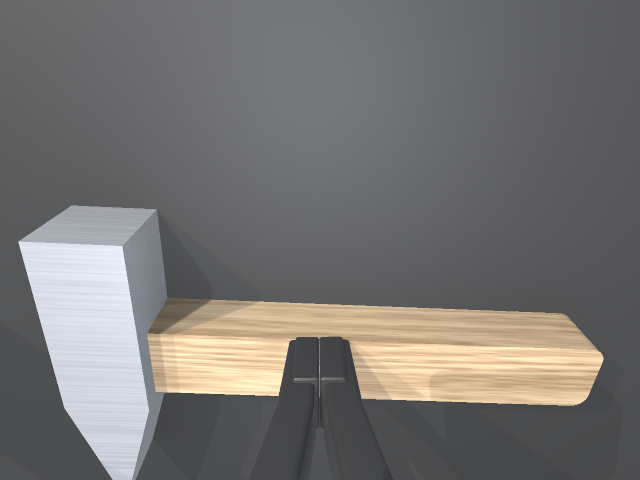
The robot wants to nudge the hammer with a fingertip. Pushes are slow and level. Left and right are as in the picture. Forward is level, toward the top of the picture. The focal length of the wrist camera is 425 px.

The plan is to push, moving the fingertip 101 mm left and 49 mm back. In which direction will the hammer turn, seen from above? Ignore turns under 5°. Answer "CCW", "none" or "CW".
CW

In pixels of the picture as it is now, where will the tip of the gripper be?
(67, 457)

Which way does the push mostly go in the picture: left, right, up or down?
left

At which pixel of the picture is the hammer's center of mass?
(139, 340)

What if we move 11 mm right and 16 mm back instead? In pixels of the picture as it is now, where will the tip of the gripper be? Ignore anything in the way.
(350, 395)
